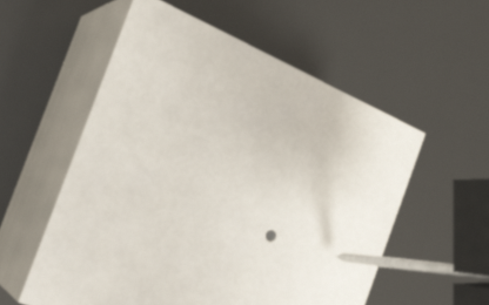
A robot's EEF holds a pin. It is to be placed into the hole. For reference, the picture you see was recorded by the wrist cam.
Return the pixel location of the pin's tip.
(336, 256)
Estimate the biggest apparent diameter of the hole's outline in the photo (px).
12 px
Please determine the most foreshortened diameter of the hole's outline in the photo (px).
11 px
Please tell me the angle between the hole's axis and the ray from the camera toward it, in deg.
31°
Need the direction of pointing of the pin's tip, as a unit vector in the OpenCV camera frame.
[-0.35, 0.00, 0.94]
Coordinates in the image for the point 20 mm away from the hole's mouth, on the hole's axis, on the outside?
(332, 249)
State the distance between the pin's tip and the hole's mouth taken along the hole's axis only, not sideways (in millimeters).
2.1 mm
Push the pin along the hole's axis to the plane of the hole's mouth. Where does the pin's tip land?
(330, 254)
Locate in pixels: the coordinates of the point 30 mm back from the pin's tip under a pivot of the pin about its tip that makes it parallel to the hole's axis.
(447, 283)
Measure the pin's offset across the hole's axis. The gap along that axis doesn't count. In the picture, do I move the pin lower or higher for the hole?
Move it higher in the picture.
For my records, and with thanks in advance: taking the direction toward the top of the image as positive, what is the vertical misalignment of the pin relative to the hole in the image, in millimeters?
-0.9 mm
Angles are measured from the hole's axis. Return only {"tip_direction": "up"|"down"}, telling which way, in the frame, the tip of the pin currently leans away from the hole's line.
{"tip_direction": "down"}
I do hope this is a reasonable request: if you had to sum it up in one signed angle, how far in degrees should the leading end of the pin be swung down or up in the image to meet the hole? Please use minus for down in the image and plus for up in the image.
+4°
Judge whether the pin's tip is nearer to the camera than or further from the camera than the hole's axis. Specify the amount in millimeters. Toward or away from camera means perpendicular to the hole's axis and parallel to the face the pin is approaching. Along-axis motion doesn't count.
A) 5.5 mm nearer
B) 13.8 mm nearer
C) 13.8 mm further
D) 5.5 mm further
C
